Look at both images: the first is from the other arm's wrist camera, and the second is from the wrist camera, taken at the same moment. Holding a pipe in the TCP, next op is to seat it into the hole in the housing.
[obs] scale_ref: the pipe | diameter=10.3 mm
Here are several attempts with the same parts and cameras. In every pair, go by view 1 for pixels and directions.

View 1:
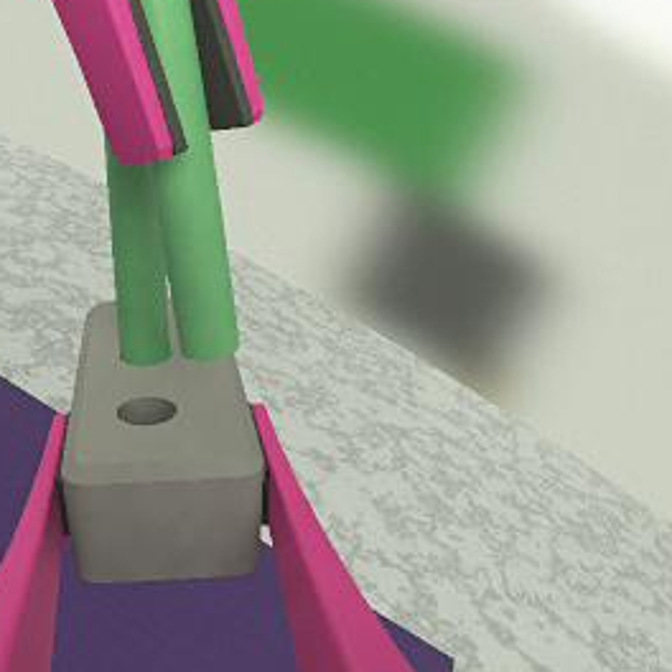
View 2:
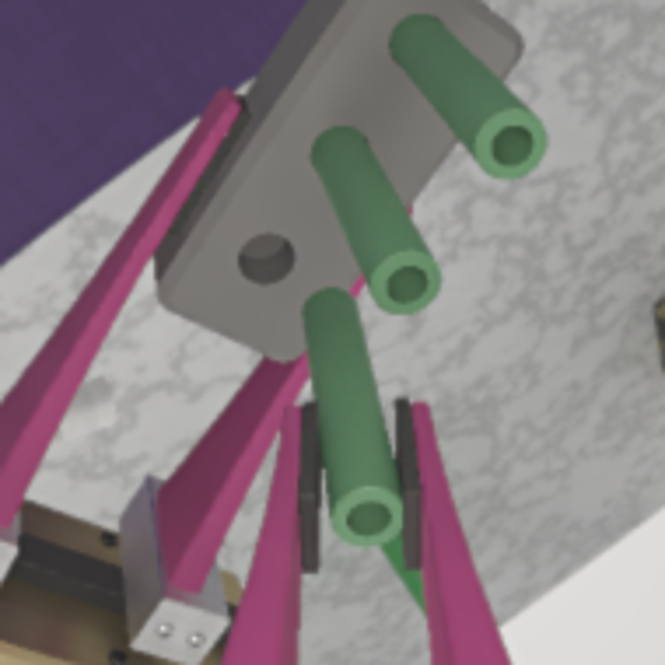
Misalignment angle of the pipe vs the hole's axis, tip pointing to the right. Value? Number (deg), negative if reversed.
6.4

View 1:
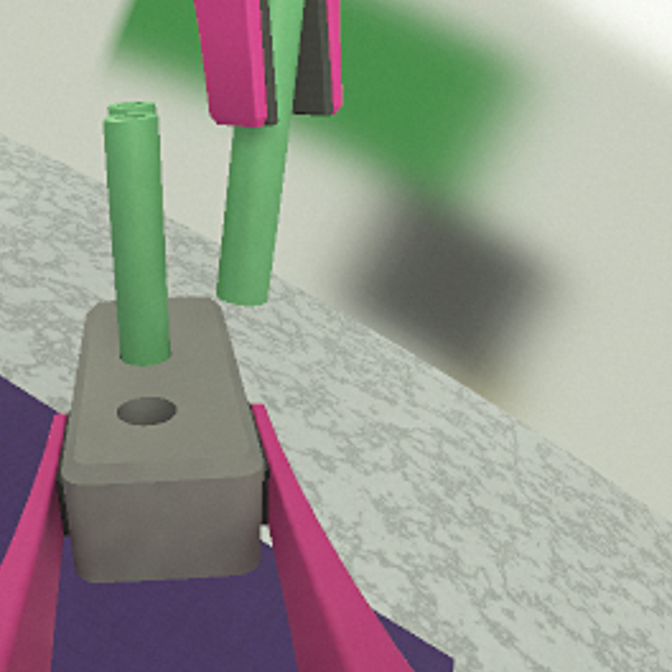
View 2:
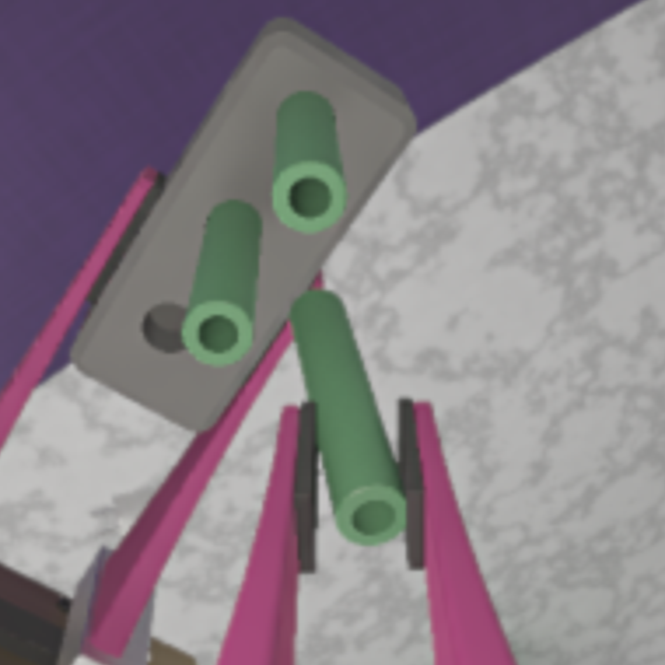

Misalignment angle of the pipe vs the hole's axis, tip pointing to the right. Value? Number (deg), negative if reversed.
-7.1

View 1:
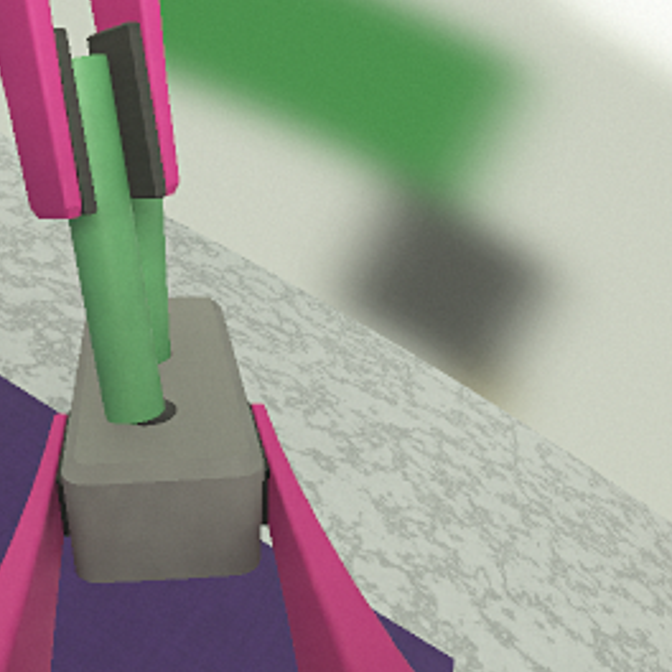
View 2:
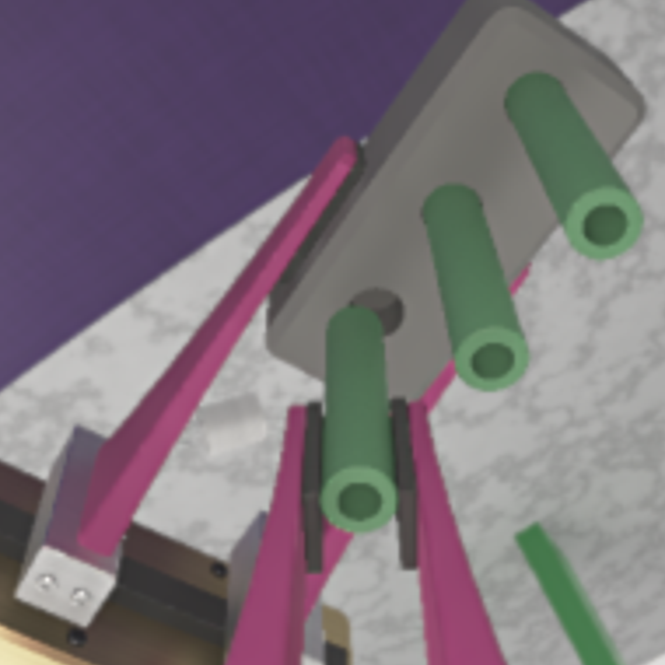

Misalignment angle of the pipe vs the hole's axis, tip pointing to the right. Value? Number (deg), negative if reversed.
5.6
